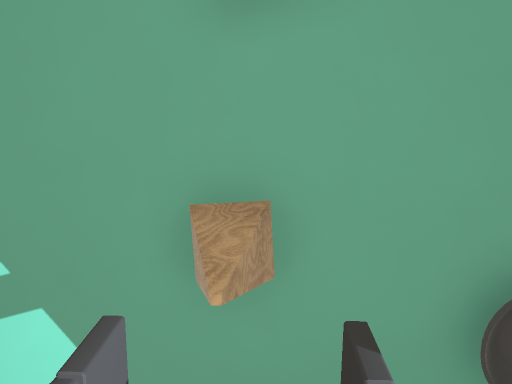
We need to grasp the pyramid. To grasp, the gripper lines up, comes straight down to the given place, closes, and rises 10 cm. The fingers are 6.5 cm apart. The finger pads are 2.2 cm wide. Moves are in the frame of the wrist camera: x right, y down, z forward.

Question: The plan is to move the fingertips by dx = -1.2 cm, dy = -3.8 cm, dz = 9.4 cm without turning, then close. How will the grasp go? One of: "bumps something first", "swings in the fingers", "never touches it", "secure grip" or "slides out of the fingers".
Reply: never touches it

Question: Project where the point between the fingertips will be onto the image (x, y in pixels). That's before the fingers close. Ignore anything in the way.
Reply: [219, 214]

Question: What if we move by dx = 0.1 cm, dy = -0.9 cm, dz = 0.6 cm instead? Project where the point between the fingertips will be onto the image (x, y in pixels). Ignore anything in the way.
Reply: [238, 320]

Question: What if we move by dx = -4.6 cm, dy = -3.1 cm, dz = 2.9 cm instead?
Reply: [111, 242]

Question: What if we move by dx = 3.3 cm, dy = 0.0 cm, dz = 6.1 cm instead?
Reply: [314, 303]
